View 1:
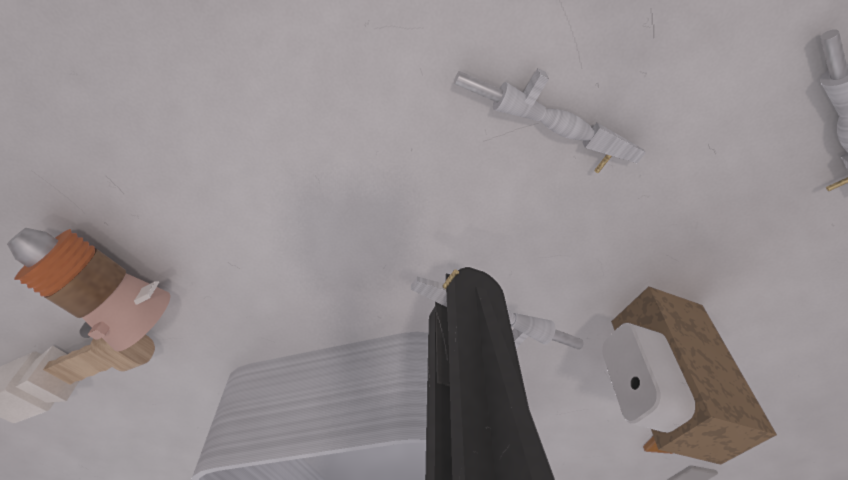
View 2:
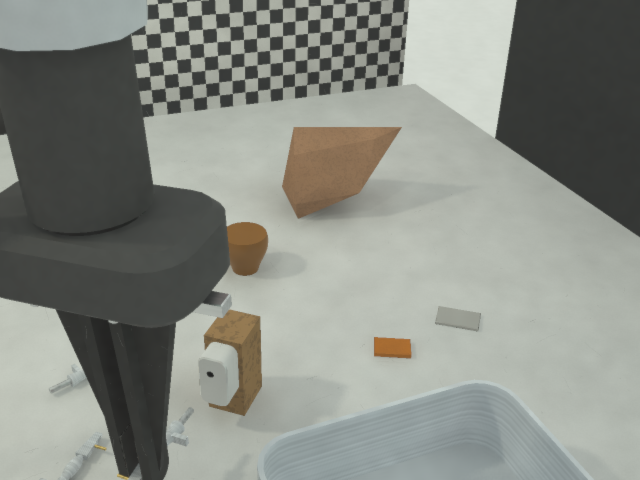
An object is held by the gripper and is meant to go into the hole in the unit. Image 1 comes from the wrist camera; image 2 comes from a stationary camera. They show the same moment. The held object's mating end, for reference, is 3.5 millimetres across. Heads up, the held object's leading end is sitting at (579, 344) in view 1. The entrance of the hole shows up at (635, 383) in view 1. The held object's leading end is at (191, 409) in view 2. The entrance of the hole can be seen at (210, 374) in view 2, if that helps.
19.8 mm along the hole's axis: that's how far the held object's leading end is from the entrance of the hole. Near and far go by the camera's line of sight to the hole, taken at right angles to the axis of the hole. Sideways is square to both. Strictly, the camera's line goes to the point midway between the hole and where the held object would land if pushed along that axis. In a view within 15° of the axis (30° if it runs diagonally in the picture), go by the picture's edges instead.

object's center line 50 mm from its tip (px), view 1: (439, 292)
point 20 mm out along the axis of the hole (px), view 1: (581, 368)
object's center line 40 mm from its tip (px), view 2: (146, 465)
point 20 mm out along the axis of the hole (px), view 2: (192, 399)
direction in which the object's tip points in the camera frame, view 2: [0.39, -0.48, 0.79]
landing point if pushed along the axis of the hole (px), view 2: (208, 384)
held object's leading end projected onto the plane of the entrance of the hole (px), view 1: (630, 359)
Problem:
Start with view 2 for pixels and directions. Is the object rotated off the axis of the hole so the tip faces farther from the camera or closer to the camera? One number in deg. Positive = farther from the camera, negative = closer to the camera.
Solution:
-2
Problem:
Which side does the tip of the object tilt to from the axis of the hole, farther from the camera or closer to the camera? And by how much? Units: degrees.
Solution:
closer, 2°
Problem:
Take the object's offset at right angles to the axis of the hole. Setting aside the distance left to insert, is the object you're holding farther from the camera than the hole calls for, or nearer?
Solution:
Farther
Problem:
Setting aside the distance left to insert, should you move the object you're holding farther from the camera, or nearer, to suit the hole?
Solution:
Nearer
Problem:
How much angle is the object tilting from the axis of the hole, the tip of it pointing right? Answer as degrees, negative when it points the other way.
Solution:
4
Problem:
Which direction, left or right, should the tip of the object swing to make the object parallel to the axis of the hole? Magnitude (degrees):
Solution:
left, 4°
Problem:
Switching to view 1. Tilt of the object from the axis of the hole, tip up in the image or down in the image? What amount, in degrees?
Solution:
down, 3°
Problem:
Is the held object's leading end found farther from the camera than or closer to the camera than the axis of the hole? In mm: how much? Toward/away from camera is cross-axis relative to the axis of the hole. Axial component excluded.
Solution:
farther, 4.1 mm
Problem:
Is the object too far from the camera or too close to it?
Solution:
Too far from the camera, by 4.1 mm.
